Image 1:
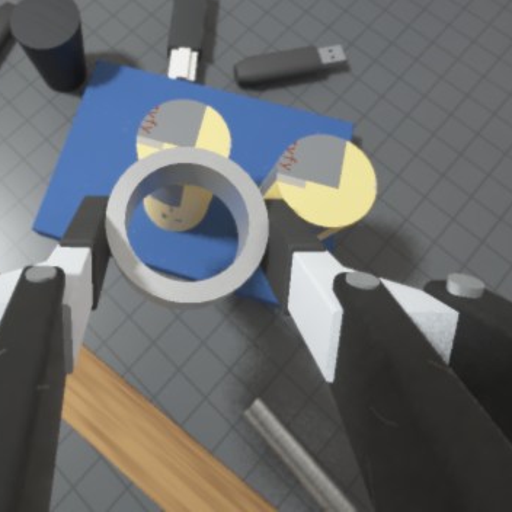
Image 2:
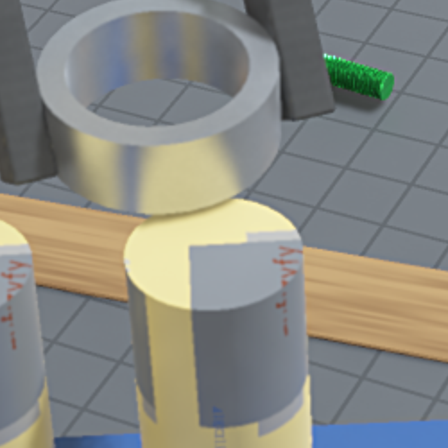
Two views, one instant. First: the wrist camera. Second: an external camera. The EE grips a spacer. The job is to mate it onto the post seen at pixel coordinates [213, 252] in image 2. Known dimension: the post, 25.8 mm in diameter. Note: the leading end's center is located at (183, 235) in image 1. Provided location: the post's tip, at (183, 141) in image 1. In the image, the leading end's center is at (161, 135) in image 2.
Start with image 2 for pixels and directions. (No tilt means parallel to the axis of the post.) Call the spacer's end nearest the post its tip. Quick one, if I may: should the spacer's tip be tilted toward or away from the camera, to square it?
Toward
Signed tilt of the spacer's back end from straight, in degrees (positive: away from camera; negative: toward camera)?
-4°
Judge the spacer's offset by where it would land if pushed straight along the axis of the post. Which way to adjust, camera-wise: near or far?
Near.
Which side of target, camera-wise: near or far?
Far.
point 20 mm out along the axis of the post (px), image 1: (187, 106)
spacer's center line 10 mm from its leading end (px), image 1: (185, 223)
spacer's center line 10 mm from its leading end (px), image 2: (158, 85)
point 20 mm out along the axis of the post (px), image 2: (205, 141)
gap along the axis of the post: 2.5 mm
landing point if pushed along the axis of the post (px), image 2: (162, 148)
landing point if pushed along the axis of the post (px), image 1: (182, 237)
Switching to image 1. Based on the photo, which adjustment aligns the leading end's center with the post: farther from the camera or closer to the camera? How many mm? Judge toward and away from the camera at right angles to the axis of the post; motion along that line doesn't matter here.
farther, 26.5 mm
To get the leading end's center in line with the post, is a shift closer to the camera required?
no
